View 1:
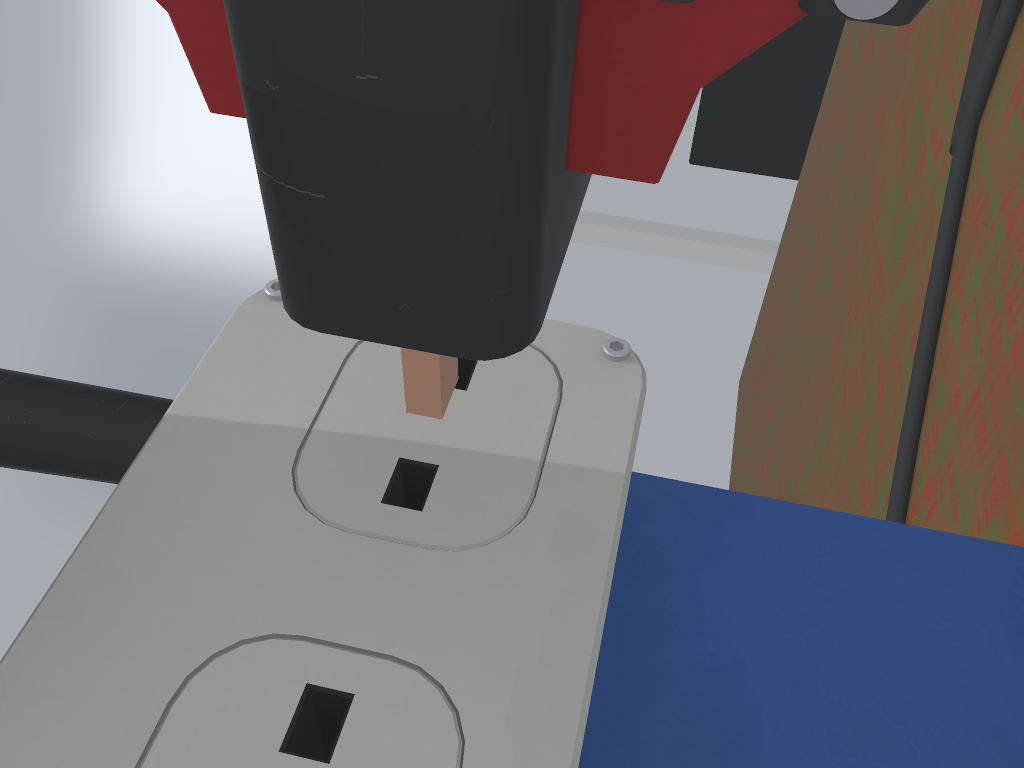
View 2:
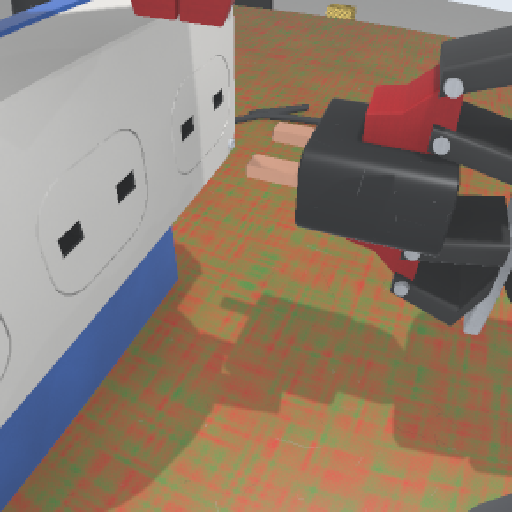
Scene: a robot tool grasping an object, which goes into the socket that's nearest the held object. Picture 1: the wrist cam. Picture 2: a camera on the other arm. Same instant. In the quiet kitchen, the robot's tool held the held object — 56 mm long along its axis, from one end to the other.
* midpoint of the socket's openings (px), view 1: (434, 422)
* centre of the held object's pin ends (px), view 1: (460, 333)
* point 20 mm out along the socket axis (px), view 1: (429, 313)
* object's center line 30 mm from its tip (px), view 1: (454, 99)
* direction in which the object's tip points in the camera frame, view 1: [-0.03, 0.70, 0.71]
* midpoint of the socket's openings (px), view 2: (203, 113)
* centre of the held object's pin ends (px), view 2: (263, 146)
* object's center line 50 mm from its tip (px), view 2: (428, 179)
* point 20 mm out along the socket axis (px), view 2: (262, 124)
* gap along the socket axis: 22.0 mm
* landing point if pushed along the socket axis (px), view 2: (198, 133)
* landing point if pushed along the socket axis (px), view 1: (461, 454)
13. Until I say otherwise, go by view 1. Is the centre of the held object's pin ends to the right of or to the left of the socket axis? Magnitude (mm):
right, 3.6 mm
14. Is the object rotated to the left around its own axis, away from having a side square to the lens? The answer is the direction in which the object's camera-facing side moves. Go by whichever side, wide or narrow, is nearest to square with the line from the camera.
yes
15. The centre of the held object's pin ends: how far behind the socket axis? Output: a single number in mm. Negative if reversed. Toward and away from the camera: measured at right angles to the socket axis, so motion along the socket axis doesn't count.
-5.9
